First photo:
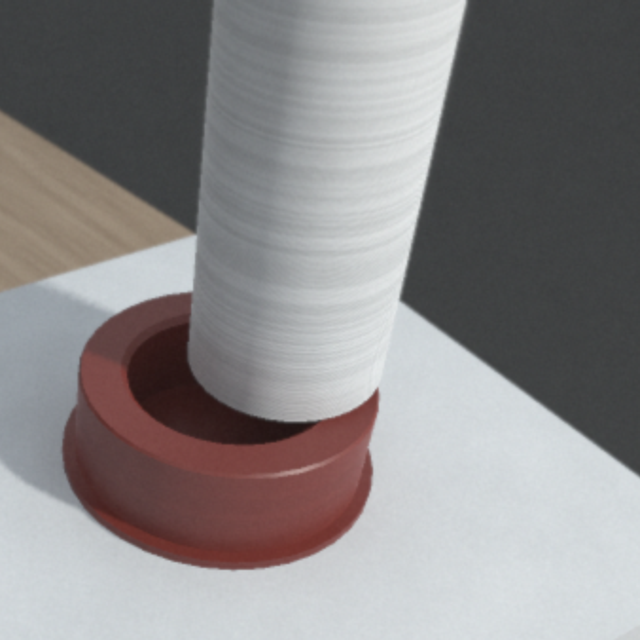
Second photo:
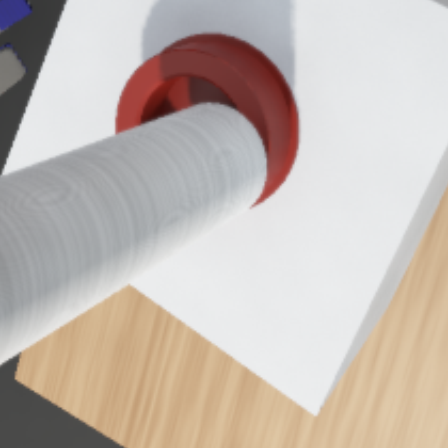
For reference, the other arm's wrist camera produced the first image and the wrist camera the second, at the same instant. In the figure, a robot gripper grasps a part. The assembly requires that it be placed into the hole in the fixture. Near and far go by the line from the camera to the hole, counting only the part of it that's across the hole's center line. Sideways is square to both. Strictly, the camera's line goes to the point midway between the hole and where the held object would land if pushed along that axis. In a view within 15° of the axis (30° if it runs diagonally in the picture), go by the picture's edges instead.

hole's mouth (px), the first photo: (228, 373)
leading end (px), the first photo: (284, 357)
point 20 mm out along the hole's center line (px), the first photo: (246, 257)
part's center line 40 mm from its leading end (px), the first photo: (321, 107)
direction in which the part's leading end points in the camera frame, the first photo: [0.01, 0.73, 0.69]
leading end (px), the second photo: (214, 159)
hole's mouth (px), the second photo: (189, 135)
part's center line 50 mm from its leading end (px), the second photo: (103, 213)
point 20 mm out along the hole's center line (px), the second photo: (151, 154)
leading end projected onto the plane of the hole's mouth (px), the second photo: (216, 159)
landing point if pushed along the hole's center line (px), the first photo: (283, 362)
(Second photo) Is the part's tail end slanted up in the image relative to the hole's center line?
yes
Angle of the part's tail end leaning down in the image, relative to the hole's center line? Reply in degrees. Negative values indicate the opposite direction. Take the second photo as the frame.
-2
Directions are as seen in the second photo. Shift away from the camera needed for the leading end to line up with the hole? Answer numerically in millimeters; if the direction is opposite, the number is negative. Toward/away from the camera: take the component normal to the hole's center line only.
4
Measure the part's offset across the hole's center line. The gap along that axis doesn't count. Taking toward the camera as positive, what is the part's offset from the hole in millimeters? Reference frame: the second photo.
4 mm
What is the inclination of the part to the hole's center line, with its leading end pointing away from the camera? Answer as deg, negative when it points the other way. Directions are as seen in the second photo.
-1
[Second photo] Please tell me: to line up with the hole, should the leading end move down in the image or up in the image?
up
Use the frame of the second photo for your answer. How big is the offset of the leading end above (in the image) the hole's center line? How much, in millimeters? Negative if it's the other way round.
-8
